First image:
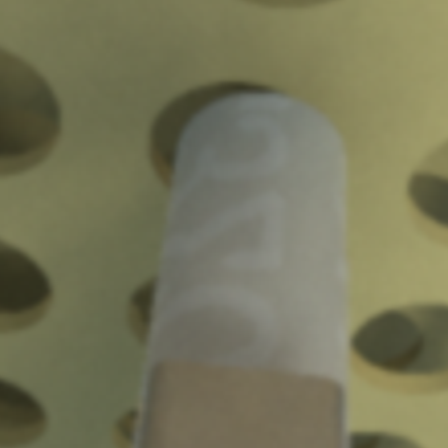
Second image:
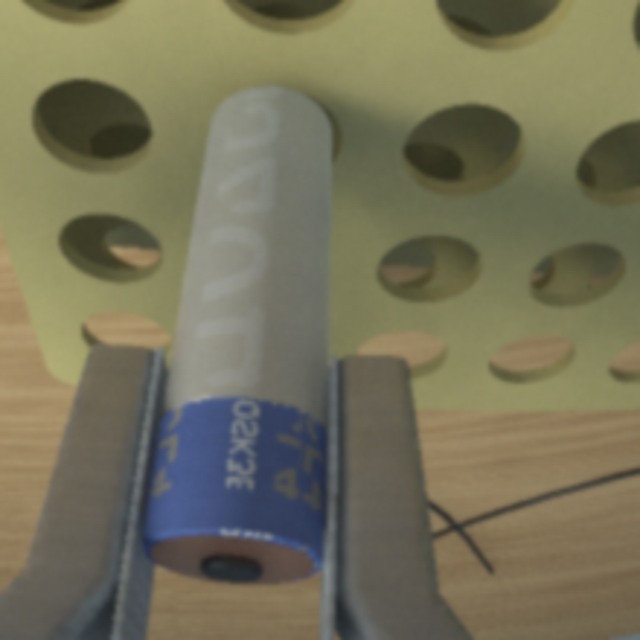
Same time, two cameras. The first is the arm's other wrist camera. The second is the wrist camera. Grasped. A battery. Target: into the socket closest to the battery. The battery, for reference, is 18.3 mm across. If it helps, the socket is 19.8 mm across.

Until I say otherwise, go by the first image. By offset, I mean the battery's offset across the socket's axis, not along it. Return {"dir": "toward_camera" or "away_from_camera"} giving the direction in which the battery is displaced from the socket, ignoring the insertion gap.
{"dir": "toward_camera"}
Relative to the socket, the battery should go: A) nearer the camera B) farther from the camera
B
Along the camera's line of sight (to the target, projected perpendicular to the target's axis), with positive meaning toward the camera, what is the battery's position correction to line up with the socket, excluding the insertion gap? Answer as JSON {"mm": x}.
{"mm": -0.9}
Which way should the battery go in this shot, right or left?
It should go left.
